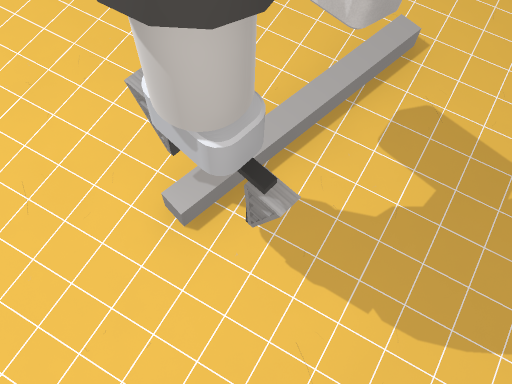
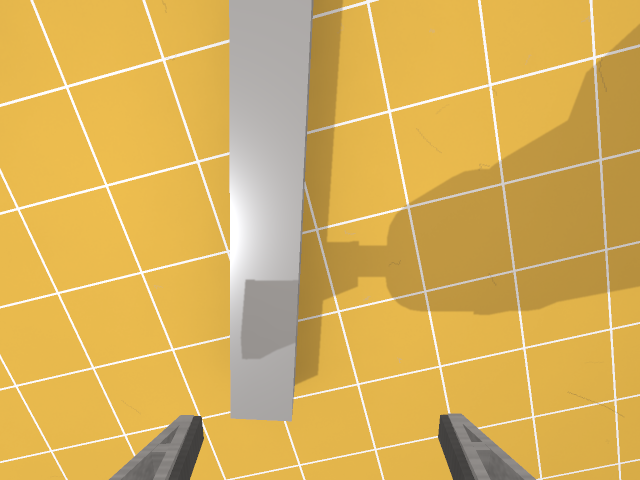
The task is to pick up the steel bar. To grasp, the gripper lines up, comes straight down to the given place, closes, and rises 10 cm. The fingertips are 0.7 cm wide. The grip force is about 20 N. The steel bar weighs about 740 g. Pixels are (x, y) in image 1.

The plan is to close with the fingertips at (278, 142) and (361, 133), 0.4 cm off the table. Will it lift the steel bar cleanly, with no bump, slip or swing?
No.
